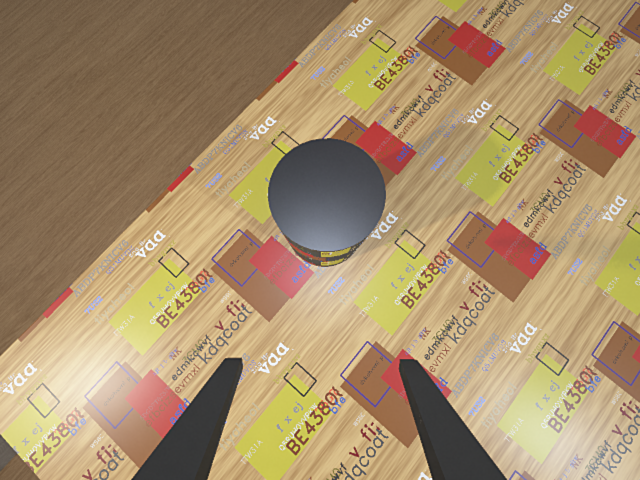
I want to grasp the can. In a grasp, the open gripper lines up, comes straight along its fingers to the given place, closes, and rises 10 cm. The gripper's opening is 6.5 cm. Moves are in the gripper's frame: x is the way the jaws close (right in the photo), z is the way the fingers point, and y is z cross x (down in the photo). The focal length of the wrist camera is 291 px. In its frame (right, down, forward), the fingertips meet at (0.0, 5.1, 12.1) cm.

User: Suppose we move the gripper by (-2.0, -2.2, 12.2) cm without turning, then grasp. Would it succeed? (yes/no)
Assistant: no

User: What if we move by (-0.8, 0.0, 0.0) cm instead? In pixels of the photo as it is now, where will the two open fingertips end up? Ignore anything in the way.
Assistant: (223, 362) and (379, 363)

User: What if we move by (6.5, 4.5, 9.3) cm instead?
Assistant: (363, 321) and (448, 321)
